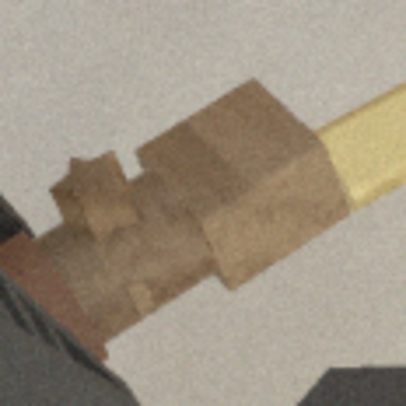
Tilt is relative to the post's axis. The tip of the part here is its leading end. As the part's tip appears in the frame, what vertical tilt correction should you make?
Tip tilted down

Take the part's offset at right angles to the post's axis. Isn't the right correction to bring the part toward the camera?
No

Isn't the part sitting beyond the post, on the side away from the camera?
No

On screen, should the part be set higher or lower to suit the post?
lower

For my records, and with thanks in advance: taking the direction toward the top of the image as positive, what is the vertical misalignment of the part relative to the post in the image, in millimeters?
+5.2 mm

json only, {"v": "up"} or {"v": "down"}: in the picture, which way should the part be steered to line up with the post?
{"v": "down"}
